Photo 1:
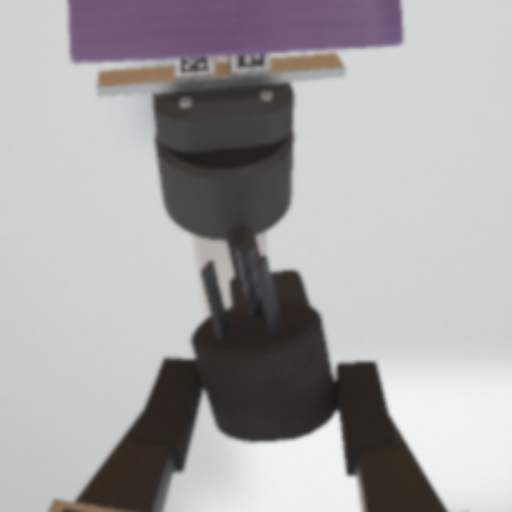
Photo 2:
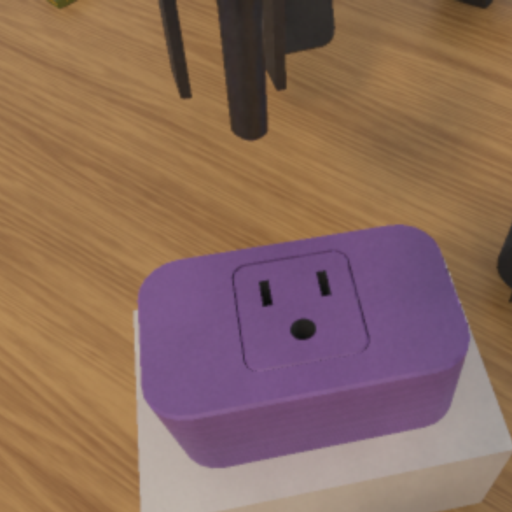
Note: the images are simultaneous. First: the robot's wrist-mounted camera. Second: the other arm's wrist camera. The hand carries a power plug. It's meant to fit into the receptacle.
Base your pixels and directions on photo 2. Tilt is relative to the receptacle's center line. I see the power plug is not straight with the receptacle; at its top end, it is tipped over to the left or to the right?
It is tipped to the right.

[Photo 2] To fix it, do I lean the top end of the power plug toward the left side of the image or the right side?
Left side

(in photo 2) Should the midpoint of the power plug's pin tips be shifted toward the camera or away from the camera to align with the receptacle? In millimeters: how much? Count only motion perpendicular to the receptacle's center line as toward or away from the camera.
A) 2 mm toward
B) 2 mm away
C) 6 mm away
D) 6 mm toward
B

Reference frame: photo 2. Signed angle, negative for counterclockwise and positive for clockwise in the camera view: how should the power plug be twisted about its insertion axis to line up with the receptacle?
8°
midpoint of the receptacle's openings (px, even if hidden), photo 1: (237, 54)
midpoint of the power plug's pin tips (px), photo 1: (238, 254)
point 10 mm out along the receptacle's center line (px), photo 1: (240, 100)
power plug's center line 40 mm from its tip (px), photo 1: (272, 395)
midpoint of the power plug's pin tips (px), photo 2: (238, 105)
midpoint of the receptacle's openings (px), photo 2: (298, 306)
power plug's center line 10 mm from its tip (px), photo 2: (230, 18)
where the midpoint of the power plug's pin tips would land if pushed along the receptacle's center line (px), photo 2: (285, 317)
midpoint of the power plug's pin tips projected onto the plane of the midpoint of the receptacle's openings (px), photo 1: (224, 54)

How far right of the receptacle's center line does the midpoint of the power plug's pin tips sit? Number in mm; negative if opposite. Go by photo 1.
-3
